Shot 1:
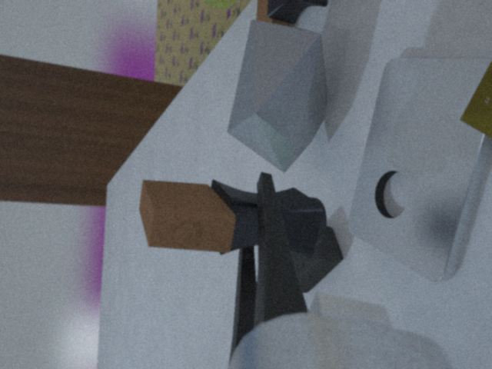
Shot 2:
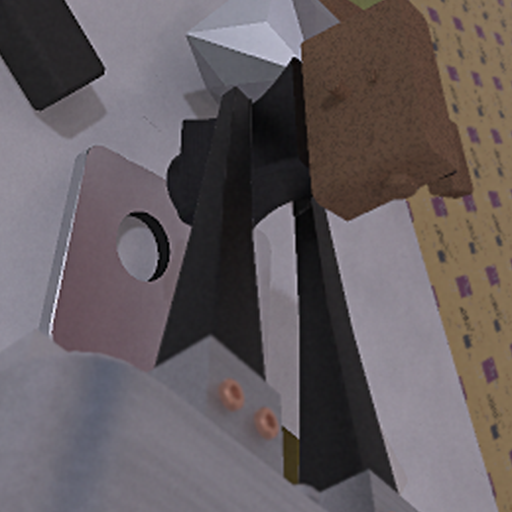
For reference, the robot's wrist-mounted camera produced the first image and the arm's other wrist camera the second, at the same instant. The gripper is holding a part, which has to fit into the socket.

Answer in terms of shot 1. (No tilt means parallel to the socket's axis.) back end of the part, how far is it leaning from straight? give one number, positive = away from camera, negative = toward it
+5.0°
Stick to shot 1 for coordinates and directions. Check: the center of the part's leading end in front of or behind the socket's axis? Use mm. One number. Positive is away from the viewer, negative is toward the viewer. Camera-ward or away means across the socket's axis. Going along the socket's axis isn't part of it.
6
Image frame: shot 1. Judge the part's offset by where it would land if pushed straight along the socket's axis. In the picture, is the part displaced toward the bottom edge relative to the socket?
Yes
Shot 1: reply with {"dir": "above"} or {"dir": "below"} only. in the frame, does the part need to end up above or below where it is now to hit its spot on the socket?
{"dir": "above"}
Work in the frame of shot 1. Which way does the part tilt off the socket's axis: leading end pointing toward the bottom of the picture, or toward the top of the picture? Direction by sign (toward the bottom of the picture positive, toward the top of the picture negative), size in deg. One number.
0.8
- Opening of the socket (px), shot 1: [391, 194]
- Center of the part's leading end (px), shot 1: [314, 222]
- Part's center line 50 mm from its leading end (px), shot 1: [214, 214]
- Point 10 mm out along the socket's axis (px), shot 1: [375, 193]
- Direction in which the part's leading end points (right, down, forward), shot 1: [0.94, 0.09, 0.33]
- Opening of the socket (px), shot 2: [144, 245]
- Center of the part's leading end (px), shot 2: [193, 191]
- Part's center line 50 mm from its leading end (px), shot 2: [328, 124]
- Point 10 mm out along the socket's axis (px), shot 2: [164, 239]
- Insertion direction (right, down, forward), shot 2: [-0.76, 0.34, 0.55]
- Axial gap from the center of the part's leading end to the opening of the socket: 41 mm
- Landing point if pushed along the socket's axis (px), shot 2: [105, 224]
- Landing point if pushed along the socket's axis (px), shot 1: [381, 225]
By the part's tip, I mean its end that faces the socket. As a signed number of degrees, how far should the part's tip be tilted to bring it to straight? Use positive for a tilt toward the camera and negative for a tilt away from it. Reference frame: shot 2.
-2.5°
